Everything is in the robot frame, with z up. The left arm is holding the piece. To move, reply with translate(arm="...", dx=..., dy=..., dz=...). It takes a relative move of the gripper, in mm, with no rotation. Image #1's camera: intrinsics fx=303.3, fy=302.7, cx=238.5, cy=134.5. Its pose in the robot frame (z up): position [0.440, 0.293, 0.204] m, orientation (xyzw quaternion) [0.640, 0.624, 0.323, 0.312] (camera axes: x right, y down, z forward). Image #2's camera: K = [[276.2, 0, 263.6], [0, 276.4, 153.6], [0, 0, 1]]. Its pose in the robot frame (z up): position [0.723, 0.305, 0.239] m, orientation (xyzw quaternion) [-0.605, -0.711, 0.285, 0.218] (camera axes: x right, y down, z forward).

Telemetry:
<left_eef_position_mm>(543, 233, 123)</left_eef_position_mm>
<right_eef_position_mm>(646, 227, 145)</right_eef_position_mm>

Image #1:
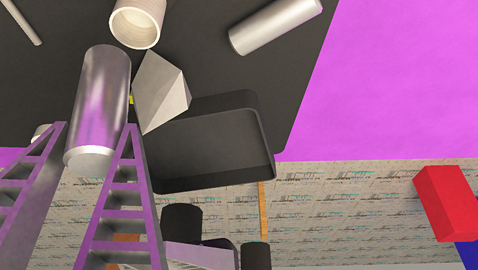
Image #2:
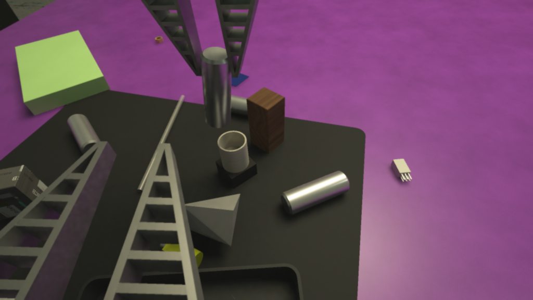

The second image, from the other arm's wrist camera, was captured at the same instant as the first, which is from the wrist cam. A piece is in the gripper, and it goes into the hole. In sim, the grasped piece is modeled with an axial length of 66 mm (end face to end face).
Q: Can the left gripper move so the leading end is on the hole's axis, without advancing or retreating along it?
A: translate(arm="left", dx=-1, dy=9, dz=0)
